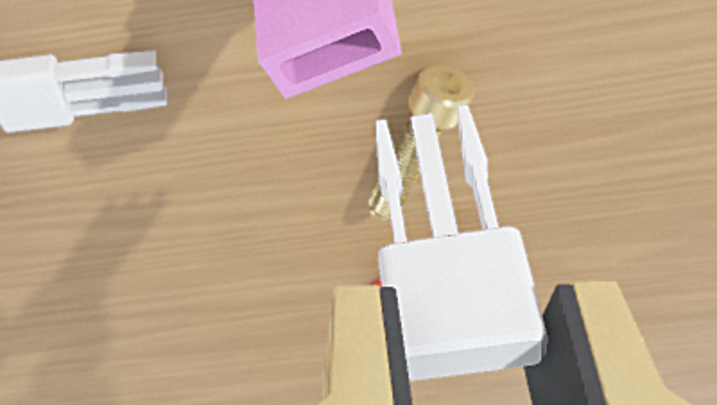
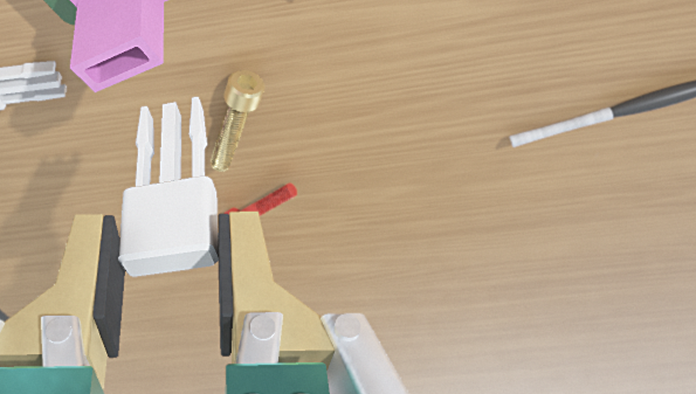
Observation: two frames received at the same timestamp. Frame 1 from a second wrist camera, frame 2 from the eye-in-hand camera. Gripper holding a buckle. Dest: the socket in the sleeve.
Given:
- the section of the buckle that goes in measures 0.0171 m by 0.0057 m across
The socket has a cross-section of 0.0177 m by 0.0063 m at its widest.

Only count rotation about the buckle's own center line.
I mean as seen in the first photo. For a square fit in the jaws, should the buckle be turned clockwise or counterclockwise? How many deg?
clockwise, 13°
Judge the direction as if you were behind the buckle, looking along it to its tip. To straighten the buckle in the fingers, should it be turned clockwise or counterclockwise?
clockwise
